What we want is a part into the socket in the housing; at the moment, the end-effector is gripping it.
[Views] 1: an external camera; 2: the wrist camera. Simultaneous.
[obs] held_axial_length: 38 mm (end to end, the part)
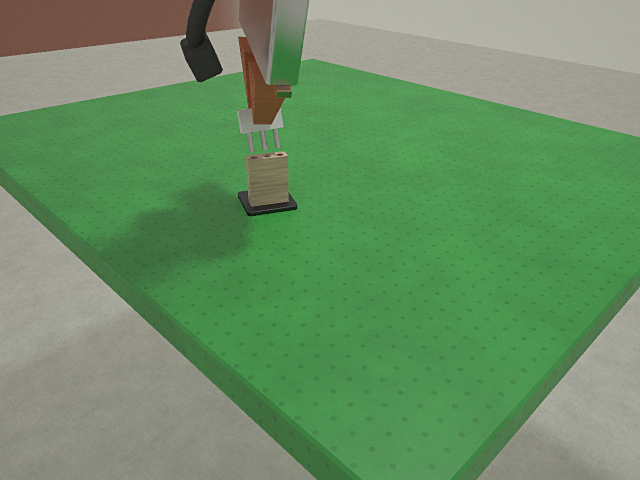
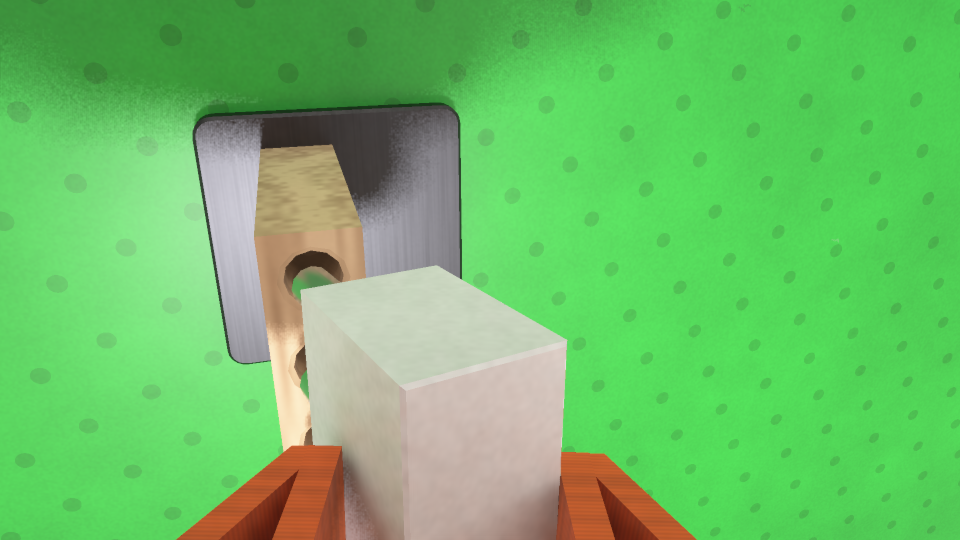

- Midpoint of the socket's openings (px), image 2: (323, 366)
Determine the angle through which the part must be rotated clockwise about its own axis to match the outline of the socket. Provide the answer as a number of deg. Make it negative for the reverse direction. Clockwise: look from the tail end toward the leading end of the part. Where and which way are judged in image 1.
-2
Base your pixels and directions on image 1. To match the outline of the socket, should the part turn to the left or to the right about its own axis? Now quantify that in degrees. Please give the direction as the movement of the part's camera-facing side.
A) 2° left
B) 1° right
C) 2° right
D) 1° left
C
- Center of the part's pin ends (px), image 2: (319, 381)
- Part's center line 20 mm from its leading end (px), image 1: (261, 127)
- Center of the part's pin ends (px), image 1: (265, 149)
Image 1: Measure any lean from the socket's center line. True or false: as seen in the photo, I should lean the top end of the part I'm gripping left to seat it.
False
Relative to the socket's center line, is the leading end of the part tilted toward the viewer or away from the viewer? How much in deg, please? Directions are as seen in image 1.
Toward, 15°
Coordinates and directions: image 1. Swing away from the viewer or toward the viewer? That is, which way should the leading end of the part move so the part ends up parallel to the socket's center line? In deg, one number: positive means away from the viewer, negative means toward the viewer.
+15
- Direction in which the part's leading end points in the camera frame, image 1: [0.13, 0.95, 0.29]
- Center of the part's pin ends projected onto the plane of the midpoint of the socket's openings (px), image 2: (316, 356)
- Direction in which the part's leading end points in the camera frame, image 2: [-0.52, -0.27, 0.81]
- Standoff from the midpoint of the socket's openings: 5.9 mm
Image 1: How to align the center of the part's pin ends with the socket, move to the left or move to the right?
Right
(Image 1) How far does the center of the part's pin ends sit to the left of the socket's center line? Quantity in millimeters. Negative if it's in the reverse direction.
+1.3
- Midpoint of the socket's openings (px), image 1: (266, 155)
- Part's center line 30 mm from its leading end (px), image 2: (439, 529)
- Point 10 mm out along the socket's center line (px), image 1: (266, 145)
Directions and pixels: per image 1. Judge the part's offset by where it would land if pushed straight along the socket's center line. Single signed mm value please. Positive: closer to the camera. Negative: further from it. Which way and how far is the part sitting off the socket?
1.0
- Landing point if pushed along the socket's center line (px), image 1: (265, 156)
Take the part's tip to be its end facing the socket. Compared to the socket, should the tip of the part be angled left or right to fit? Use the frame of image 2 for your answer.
Right.
